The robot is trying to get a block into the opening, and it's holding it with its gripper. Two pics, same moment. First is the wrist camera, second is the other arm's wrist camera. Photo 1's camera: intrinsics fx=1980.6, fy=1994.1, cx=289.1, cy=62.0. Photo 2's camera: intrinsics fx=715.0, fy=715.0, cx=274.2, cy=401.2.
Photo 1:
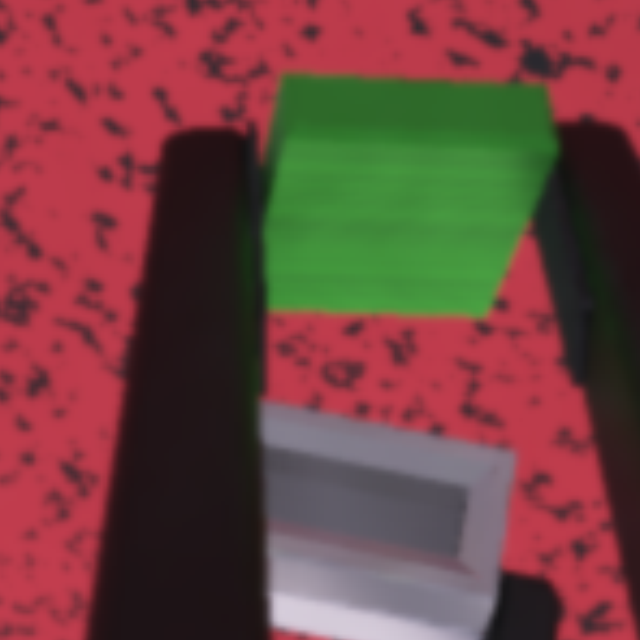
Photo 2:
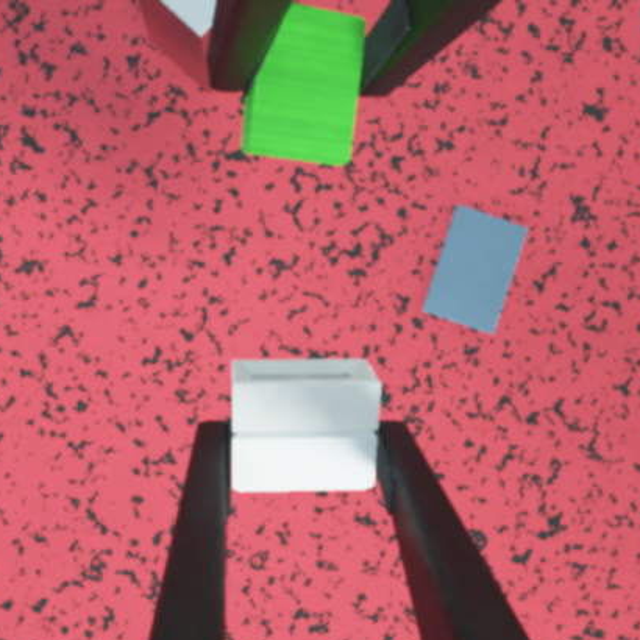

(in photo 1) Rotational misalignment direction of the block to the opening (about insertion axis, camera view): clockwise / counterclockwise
counterclockwise

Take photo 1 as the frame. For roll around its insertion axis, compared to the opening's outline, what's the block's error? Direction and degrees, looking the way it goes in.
Counterclockwise 14°

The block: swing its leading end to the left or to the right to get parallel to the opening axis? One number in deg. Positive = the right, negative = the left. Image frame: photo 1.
6

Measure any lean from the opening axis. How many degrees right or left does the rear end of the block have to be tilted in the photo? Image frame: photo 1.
6° left.

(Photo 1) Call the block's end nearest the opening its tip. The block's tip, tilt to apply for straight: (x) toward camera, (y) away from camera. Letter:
y

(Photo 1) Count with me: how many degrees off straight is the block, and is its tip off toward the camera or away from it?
5 degrees, toward the camera.

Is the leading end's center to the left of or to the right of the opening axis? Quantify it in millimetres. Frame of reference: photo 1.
left, 2 mm

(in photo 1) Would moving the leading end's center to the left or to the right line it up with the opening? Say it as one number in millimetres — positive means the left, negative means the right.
-2

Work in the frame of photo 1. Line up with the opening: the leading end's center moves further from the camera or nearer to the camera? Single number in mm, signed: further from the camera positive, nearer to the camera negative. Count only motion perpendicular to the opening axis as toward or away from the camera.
-2

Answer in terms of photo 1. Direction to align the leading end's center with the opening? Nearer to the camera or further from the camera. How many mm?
nearer, 2 mm
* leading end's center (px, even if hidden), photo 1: x=362, y=286
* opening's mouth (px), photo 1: x=360, y=493
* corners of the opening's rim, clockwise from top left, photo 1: x=262, y=436, x=472, y=479, x=460, y=551, x=246, y=506
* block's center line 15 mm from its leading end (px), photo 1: x=395, y=183
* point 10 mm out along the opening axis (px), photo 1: x=366, y=454
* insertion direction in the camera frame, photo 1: [-0.03, 0.53, 0.85]
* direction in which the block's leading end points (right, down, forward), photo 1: [-0.14, 0.59, 0.79]
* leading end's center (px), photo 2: x=294, y=159
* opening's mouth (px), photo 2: x=303, y=369
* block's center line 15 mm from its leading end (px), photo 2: x=304, y=71
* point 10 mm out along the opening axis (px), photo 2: x=304, y=321
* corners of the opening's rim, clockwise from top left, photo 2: x=251, y=364, x=351, y=364, x=357, y=375, x=252, y=375
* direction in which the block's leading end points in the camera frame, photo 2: [-0.10, 0.96, 0.25]
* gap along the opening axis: 40 mm
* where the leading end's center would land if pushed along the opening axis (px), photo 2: x=289, y=367
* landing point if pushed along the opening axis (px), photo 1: x=337, y=468

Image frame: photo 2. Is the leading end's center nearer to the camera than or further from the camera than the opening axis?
further
